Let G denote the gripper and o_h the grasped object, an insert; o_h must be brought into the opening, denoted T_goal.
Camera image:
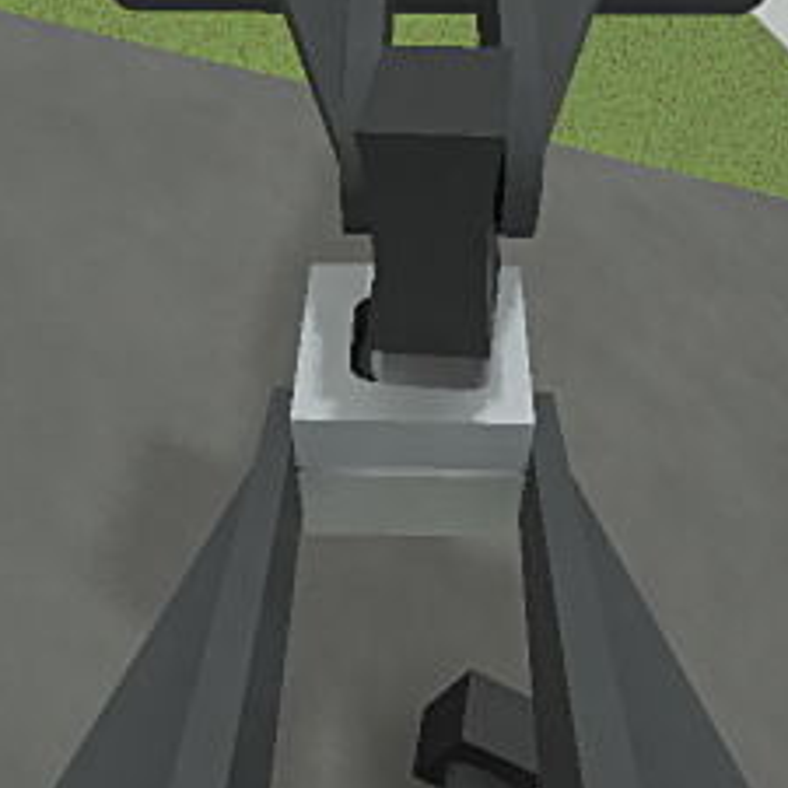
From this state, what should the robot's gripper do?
Swing the insert's rear end 6° toward the viewer, pivoting on its tip. Turn it 6° anticlockwise, as seen from its rear end. Move the insert 3 mm to the left and 5 mm away from the viewer. Then slide it straight in.
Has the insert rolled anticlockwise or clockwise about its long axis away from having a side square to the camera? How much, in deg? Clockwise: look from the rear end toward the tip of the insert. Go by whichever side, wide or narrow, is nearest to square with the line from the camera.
5° clockwise
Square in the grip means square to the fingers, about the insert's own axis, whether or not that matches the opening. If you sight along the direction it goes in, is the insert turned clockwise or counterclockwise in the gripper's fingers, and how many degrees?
Clockwise, 6 degrees
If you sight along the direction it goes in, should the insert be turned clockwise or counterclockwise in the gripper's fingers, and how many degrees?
Counterclockwise, 6 degrees
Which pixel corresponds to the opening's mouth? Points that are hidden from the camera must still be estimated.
(413, 337)
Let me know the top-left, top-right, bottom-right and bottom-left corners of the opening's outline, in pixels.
(355, 295), (474, 297), (477, 383), (347, 380)
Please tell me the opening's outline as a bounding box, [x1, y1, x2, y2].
[347, 295, 477, 383]
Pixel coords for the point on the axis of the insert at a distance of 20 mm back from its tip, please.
(437, 196)
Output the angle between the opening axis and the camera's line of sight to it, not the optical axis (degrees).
47
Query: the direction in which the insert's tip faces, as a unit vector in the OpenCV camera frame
[0.03, 0.72, 0.69]
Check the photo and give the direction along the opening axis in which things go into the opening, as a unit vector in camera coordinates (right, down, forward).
[0.01, 0.65, 0.76]
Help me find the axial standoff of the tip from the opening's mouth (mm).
2
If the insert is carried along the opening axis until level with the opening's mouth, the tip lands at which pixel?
(434, 365)
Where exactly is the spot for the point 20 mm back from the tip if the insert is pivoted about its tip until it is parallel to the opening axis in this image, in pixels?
(442, 207)
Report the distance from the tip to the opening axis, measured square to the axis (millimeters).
5
